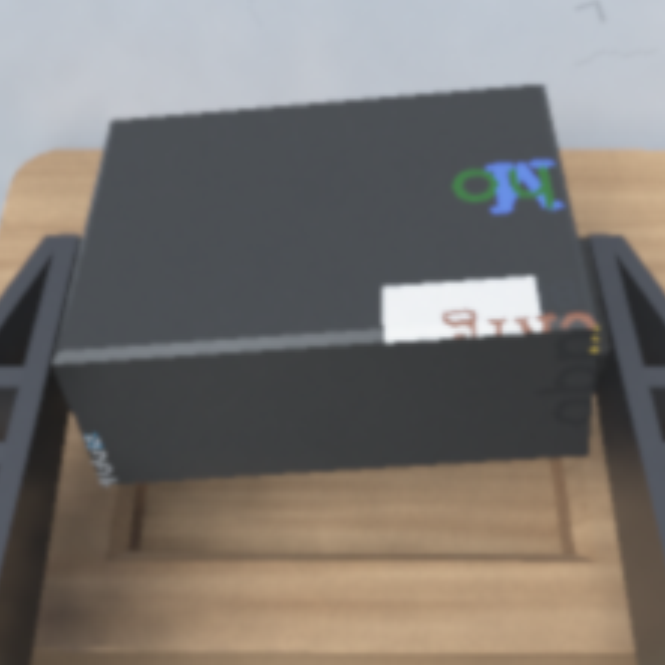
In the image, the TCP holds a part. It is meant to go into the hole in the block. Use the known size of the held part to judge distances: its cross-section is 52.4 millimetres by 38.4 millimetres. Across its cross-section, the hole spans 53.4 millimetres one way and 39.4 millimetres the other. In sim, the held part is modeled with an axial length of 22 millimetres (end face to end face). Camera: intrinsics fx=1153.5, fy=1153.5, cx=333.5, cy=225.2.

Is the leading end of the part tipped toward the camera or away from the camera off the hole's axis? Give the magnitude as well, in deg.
4.8 degrees toward
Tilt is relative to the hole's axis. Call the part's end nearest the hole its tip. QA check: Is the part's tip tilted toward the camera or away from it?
The tip is tilted 4.8° toward the camera.
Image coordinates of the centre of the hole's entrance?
[350, 404]
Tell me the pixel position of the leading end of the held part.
[342, 341]
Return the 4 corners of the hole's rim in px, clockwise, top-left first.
[160, 285], [539, 286], [578, 546], [125, 544]
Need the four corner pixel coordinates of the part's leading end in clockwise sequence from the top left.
[152, 250], [536, 221], [579, 455], [112, 483]
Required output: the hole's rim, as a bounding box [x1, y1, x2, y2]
[125, 285, 578, 546]
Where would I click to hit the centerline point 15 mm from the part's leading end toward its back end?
[328, 251]
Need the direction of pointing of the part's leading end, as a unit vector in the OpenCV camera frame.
[0.11, 0.73, 0.68]
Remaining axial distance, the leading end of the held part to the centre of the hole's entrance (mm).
14.2 mm
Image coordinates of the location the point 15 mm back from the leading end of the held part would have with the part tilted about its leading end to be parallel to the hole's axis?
[343, 259]
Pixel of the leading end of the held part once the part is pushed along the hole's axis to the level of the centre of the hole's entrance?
[341, 407]
